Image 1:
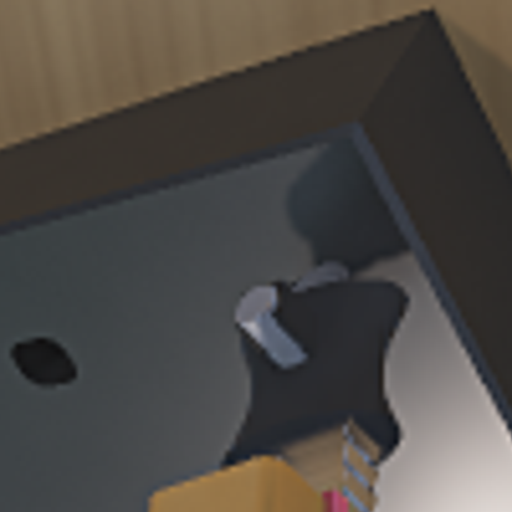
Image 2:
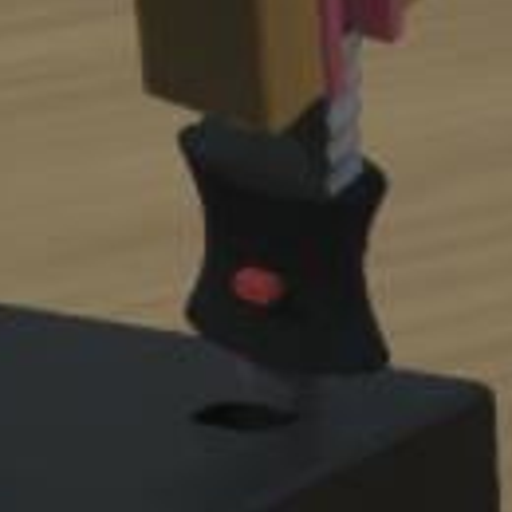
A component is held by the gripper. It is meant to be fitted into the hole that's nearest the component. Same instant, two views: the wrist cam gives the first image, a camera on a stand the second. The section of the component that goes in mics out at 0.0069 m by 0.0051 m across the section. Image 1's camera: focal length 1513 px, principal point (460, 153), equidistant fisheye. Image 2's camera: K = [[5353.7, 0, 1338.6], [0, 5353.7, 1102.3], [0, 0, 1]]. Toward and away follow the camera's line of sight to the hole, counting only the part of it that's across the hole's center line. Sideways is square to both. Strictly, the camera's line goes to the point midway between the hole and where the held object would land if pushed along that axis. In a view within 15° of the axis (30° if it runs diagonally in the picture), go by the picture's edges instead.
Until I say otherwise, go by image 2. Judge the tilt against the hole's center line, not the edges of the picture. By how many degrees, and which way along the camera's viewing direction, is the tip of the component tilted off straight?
16° away from the camera
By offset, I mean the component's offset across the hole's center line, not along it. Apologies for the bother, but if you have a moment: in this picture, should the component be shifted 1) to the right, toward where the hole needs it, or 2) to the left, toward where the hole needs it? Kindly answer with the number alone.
2
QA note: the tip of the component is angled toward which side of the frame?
Left
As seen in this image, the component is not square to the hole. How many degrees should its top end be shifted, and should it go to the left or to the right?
2 degrees, to the left
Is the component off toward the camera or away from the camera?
away from the camera
